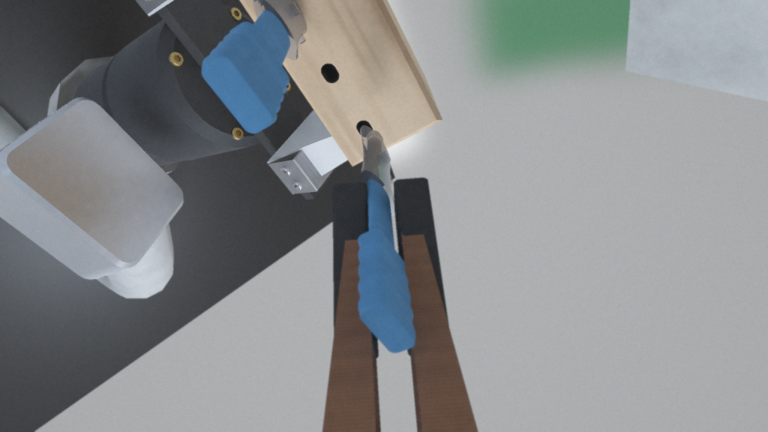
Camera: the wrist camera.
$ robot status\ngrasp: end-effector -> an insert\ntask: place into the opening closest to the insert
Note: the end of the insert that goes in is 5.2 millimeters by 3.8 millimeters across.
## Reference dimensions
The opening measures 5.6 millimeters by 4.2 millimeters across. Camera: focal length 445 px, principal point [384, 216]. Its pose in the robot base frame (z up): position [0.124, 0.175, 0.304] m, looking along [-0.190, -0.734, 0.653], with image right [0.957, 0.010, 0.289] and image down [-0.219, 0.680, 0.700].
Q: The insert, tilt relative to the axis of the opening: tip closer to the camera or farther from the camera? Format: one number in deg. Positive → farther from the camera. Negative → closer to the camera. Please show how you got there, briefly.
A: If it were straight, the insert would be seen about 26° from end-on
It's seen about 26° from end-on
Its back end leans 26 - 26 = 0°
=> 0

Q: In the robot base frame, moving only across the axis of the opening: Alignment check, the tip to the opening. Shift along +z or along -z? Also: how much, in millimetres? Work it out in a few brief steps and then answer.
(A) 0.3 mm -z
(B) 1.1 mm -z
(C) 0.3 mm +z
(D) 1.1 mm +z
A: Move right ≈ -2.7 mm, along [0.97, -0.05, 0.25]
Move farther from the camera ≈ 1.8 mm, along [-0.24, 0.12, 0.96]
z: -2.7 × 0.25 + 1.8 × 0.96 = 1.1 mm
=> D

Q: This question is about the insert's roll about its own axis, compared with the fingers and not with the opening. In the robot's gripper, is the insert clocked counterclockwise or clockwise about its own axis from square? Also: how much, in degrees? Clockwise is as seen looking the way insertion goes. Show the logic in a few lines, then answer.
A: Across its tip, its midline runs from [369, 141] to [381, 135]
Square in the fingers, that would run from [368, 138] to [382, 137]
So it's rolled about 25° counterclockwise
=> counterclockwise, 25°

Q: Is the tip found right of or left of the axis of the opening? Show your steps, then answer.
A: Tip at [375, 138], opening at [364, 128]
Gap along the axis ≈ 10.4 mm
Pushed straight in, it lands at [373, 122]
Its miss has a component of 9.4 px right
Scale that way ≈ 3.45 px/mm
Offset = 9.4 / 3.45 = 2.7 mm
=> right

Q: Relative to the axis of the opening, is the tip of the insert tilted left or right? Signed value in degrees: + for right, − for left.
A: 1

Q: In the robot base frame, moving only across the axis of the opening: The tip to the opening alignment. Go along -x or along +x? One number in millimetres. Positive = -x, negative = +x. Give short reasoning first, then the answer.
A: Move right ≈ -2.7 mm, along [0.97, -0.05, 0.25]
Move farther from the camera ≈ 1.8 mm, along [-0.24, 0.12, 0.96]
x: -2.7 × 0.97 + 1.8 × -0.24 = -3.1 mm
=> 3.1

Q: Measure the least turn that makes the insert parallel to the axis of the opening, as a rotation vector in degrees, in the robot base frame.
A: [0, 0, -1]

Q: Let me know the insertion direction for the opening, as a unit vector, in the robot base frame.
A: [-0.08, -0.99, 0.11]

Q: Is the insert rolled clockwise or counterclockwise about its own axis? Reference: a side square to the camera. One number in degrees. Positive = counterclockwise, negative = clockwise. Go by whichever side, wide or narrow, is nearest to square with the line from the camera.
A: 26

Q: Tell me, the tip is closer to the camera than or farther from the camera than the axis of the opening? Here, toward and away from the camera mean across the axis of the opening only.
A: closer

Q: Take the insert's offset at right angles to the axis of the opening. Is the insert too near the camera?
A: Yes

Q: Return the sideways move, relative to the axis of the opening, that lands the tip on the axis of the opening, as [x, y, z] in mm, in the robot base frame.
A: [-3.1, 0.4, 1.0]

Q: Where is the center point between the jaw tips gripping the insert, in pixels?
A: [381, 195]

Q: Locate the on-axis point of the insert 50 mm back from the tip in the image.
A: [383, 262]

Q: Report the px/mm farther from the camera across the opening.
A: 3.2

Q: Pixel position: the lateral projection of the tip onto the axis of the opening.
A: [365, 145]
